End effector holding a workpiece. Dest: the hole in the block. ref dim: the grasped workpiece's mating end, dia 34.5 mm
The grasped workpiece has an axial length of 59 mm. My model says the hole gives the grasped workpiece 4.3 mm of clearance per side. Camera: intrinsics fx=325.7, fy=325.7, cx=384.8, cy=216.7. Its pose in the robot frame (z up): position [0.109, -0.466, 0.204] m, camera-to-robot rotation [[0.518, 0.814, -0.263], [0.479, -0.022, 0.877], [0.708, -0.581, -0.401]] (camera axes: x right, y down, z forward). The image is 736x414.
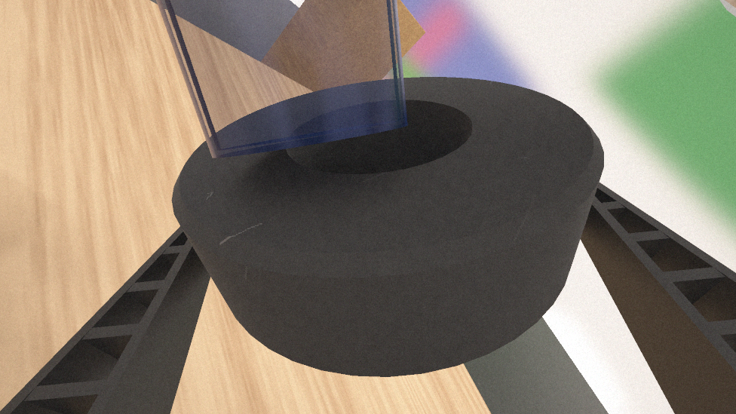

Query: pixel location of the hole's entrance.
(378, 129)

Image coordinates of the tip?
(314, 139)

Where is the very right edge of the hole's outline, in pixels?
(466, 115)

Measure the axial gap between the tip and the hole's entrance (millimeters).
5.7

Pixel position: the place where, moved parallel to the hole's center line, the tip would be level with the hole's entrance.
(321, 167)

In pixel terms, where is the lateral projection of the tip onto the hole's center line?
(375, 104)

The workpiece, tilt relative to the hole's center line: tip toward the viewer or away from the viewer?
toward

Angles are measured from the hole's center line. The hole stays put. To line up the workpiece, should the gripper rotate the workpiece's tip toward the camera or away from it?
Rotate the tip 19° away from the camera.

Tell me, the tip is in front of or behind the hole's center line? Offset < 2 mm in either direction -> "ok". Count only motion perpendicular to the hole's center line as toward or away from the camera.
in front

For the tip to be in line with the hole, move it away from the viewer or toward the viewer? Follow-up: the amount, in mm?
15.4 mm away

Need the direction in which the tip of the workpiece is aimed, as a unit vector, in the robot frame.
[0.77, 0.31, -0.56]

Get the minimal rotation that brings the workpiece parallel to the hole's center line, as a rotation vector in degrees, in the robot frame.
[7, 10, 15]

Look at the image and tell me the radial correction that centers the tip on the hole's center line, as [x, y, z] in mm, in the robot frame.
[-6.9, 17.0, 8.7]
